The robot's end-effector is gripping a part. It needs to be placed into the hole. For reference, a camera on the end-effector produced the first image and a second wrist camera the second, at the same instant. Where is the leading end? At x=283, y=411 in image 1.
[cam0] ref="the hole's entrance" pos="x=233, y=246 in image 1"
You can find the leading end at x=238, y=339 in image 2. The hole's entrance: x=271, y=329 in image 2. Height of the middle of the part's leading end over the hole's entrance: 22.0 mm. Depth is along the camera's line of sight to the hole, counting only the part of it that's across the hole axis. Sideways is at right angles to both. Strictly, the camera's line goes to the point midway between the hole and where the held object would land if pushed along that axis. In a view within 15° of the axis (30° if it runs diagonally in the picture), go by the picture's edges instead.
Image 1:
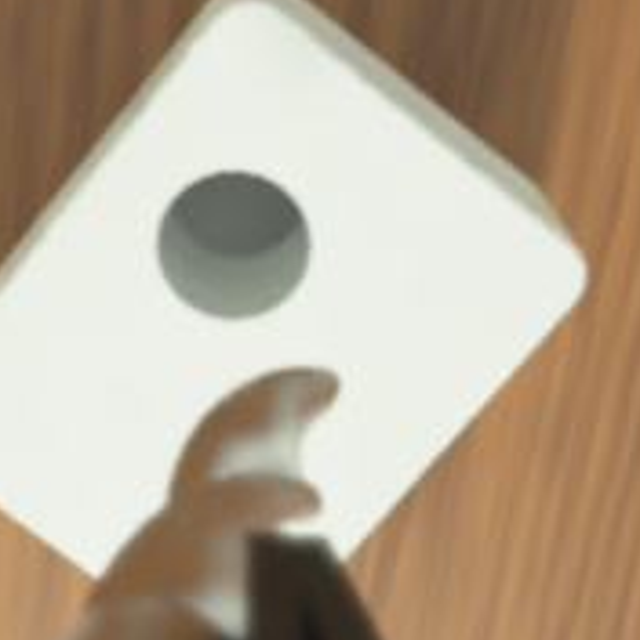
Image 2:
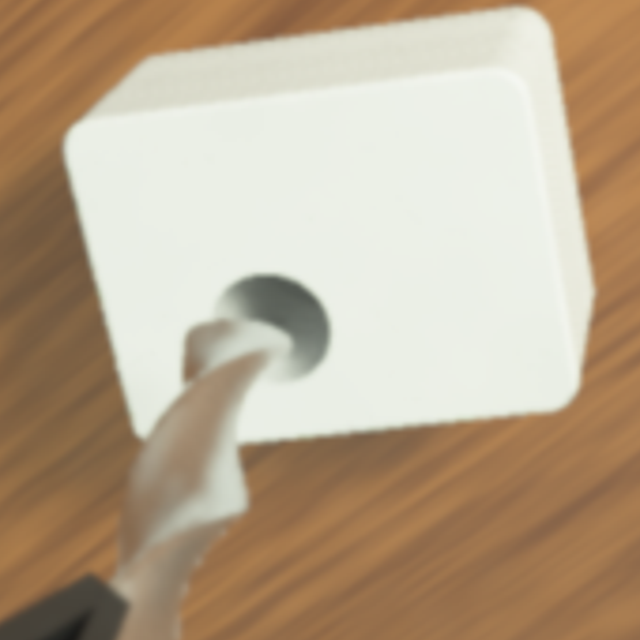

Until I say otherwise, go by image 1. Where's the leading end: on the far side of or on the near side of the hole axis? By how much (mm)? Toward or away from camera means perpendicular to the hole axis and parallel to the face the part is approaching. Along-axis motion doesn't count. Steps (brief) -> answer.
Image 1: leading end at x=283, y=411, hole at x=233, y=246
Image 2: leading end at x=238, y=339, hole at x=271, y=329
Let g be the gap along the axis, d the offset away from image 1's camera, and s the offset to the right in image 1
s ≈ 4.6 mm
In image 1 it looks 12.4 mm out along the axis: 0.24 g + 0.97 d - 0.06 s = 12.4
In image 2 it looks 2.4 mm out along the axis: 0.46 g - 0.86 d - 0.24 s = 2.4
Solving: g = 21.9 mm, d = 7.6 mm
Answer: 7.6 mm to the far side
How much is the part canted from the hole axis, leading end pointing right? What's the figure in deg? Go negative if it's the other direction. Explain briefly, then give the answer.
Leading end at x=283, y=411
30 mm back along its center line: x=223, y=538
If it were straight, that would be at x=285, y=567
The difference has a component of 62.7 px left
At about 16.12 px/mm, that's 62.7 / 16.12 = 3.9 mm
Its tail end leans asin(3.9 / 30) = 7° that way, so its leading end points right
Answer: 7
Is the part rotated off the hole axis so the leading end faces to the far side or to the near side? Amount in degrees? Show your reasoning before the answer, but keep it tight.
If it were straight, the part would be seen about 19° from end-on
It's seen about 17° from end-on
Its tail end leans 19 - 17 = 2° to the near side, so its leading end points to the far side
Answer: 2° to the far side
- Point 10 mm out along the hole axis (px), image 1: x=230, y=275
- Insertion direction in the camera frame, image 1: [0.04, -0.30, 0.95]
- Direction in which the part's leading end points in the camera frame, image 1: [0.17, -0.24, 0.96]
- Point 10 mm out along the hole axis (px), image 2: x=250, y=367
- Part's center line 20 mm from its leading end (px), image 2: x=199, y=457
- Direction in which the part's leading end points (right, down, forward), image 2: [0.03, -0.45, 0.89]
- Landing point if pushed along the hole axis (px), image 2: x=285, y=257
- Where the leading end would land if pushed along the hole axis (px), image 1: x=282, y=332
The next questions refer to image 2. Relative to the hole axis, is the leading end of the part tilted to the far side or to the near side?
Near side
